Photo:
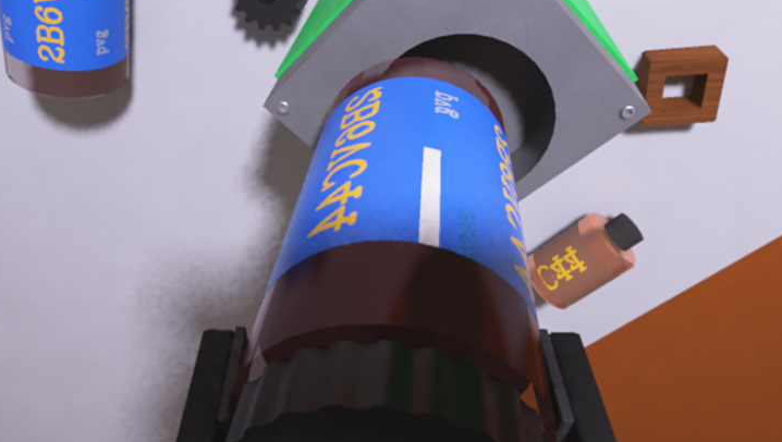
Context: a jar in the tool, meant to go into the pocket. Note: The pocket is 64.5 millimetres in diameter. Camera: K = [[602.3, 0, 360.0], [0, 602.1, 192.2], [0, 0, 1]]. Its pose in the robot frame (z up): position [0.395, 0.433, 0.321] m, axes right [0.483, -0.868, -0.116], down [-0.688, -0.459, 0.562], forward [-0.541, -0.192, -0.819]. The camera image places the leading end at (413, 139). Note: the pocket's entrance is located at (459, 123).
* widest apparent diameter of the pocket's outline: 188 px
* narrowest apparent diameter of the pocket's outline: 165 px
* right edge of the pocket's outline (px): (555, 124)
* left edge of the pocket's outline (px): (367, 122)
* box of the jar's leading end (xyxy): [332, 60, 498, 206]
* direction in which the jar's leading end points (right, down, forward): [0.12, -0.56, 0.82]
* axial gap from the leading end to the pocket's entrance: 0.77 cm
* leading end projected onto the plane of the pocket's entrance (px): (414, 128)
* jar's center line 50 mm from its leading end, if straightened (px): (405, 228)
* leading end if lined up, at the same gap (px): (460, 134)
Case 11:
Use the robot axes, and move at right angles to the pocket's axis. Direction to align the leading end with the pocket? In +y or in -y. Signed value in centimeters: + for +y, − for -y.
-1.20
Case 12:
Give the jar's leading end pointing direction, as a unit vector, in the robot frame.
[0.00, 0.00, -1.00]
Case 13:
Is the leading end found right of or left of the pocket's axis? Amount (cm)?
left, 1.55 cm
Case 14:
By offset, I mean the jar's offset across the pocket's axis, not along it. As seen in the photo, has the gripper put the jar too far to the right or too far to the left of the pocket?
It has put it too far to the left.
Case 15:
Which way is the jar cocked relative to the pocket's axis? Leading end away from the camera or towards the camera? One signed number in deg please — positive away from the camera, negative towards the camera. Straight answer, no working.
0
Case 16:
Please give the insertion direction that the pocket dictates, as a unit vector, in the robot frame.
[0.00, 0.00, -1.00]
